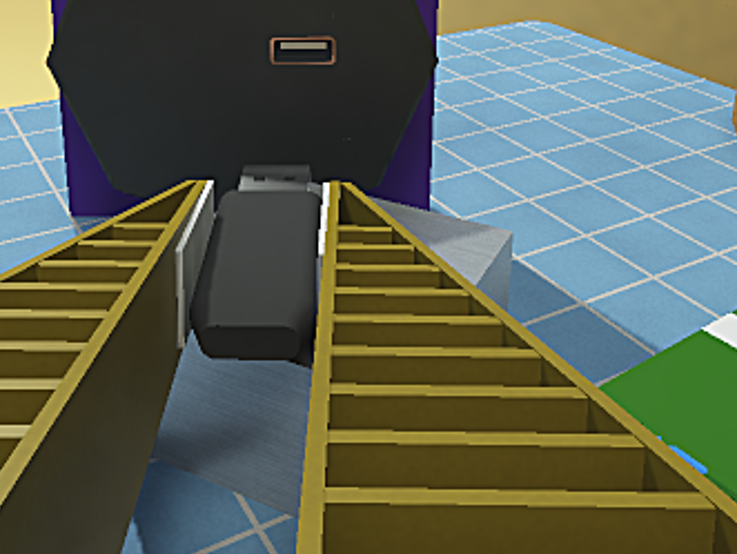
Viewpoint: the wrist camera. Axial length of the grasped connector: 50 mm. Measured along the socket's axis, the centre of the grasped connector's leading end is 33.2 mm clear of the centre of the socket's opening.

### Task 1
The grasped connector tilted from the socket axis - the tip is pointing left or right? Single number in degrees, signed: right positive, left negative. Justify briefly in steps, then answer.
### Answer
Tip at (277, 176)
30 mm back along its center line: (262, 263)
If it were straight, that would be at (272, 263)
The difference has a component of 9.7 px left
At about 6.69 px/mm, that's 9.7 / 6.69 = 1.4 mm
Its tail end leans asin(1.4 / 30) = 3° that way, so its tip points right
Answer: 3
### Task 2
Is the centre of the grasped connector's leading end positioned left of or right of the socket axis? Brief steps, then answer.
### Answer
Tip at (277, 176), socket at (303, 50)
Gap along the axis ≈ 33.2 mm
Pushed straight in, it lands at (280, 109)
Its miss has a component of 20.7 px left
Scale that way ≈ 4.71 px/mm
Offset = 20.7 / 4.71 = 4.4 mm
Answer: Left
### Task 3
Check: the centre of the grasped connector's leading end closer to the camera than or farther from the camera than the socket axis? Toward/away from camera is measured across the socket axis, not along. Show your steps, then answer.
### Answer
Tip at (277, 176), socket at (303, 50)
Gap along the axis ≈ 33.2 mm
Pushed straight in, it lands at (280, 109)
Its miss has a component of 58.7 px farther from the camera
Scale that way ≈ 4.43 px/mm
Offset = 58.7 / 4.43 = 13.3 mm
Answer: Farther
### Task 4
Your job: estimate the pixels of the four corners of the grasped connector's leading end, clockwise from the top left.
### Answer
(243, 164), (310, 165), (310, 188), (244, 187)
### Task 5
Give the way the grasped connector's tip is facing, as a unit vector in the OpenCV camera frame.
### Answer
[0.00, -0.31, 0.95]
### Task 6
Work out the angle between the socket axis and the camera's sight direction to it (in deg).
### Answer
18
